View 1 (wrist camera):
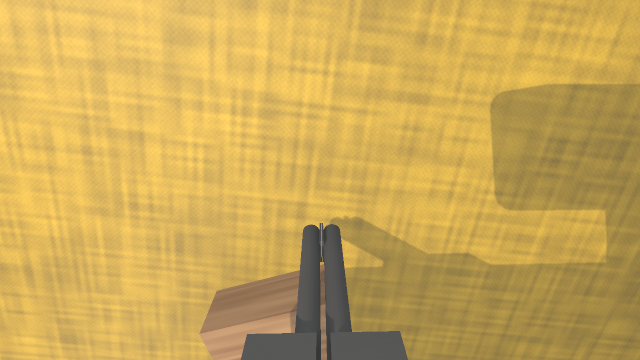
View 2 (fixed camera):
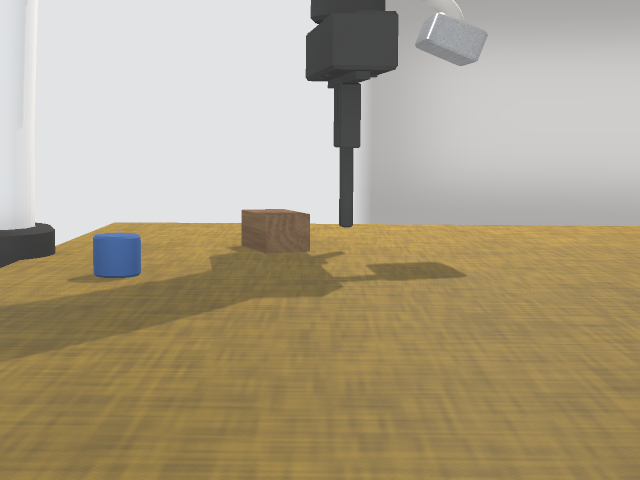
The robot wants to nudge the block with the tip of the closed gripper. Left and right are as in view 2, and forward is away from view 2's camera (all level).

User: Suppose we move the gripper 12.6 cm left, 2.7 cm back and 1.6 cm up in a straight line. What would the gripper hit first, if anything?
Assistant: The block
